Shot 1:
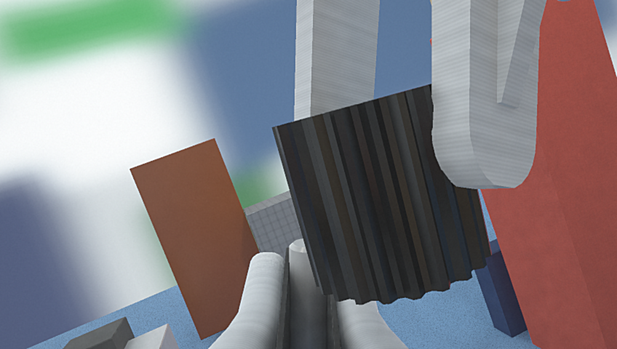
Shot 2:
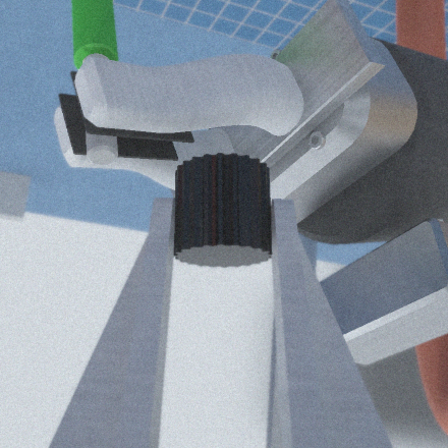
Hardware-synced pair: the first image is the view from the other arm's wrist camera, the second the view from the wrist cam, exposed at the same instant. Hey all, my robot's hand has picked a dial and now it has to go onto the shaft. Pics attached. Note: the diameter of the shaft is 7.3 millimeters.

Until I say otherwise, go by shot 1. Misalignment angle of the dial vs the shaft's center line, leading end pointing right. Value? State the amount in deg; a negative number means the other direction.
15

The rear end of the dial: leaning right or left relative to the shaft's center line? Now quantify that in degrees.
left, 15°

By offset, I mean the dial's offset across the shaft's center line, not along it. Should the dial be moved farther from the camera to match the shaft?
Yes
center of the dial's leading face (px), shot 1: [399, 261]
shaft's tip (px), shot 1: [308, 242]
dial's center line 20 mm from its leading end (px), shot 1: [360, 108]
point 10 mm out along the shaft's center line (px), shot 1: [308, 190]
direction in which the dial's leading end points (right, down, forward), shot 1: [0.26, 0.96, 0.13]
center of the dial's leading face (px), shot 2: [222, 172]
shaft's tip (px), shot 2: [102, 157]
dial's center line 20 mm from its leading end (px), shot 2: [222, 254]
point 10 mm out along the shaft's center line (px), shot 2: [105, 193]
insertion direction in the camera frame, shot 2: [-0.13, -0.85, 0.51]
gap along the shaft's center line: 5 mm
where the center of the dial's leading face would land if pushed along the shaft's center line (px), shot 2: [218, 153]
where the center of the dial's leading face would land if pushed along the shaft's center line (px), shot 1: [397, 301]
